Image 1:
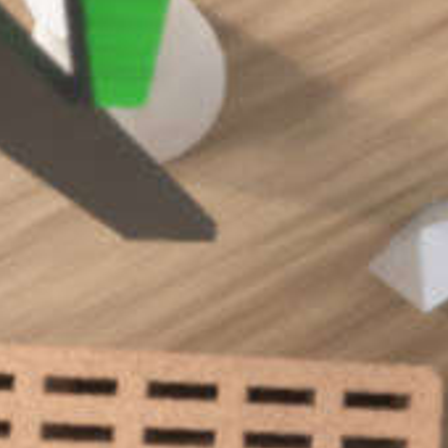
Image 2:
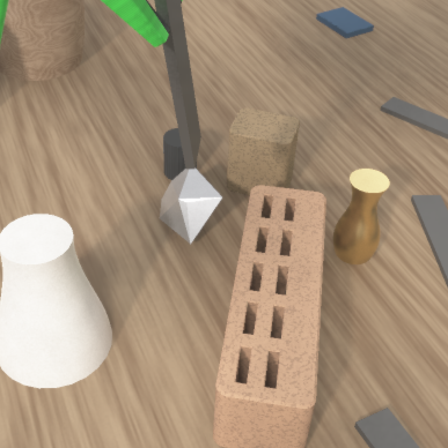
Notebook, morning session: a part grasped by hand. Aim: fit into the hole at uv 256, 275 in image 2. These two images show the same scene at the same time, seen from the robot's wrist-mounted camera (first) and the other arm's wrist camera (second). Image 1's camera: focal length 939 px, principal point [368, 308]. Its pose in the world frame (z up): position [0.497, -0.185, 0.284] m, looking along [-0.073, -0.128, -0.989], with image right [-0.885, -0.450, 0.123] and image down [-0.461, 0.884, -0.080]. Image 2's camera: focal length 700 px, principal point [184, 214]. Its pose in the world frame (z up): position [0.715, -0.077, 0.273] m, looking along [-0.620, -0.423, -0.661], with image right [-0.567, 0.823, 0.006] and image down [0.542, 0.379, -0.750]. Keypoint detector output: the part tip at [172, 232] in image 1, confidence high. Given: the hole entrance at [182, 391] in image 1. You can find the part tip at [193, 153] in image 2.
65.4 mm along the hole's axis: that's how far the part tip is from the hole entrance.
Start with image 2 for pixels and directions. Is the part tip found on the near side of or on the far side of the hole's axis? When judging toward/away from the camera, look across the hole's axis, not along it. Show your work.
Tip at [193, 153], hole at [256, 275]
Gap along the axis ≈ 65.4 mm
Pushed straight in, it lands at [191, 265]
Its miss has a component of 5.8 px to the far side
Scale that way ≈ 1.55 px/mm
Offset = 5.8 / 1.55 = 3.7 mm
Final answer: far side

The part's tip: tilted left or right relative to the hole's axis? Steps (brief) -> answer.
Tip at [193, 153]
50 mm back along its center line: [177, 58]
If it were straight, that would be at [195, 40]
The difference has a component of 15.3 px left
At about 2.82 px/mm, that's 15.3 / 2.82 = 5.4 mm
Its back end leans asin(5.4 / 50) = 6° that way, so its tip points right
Final answer: right

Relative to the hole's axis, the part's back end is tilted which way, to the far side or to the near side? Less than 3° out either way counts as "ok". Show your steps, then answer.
If it were straight, the part would be seen about 54° from end-on
It's seen about 42° from end-on
Its back end leans 54 - 42 = 12° to the near side, so its tip points to the far side
Final answer: near side

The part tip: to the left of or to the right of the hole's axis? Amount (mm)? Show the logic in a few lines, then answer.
Tip at [193, 153], hole at [256, 275]
Gap along the axis ≈ 65.4 mm
Pushed straight in, it lands at [191, 265]
Its miss has a component of 65.7 px left
Scale that way ≈ 2.16 px/mm
Offset = 65.7 / 2.16 = 30.4 mm
Final answer: 30.4 mm left
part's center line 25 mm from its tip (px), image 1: [125, 193]
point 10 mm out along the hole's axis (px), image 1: [179, 391]
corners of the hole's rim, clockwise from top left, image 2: [254, 261], [263, 262], [259, 290], [249, 289]
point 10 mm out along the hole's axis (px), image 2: [258, 260]
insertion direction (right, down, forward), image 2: [-0.01, 0.75, 0.66]
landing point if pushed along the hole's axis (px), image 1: [193, 272]
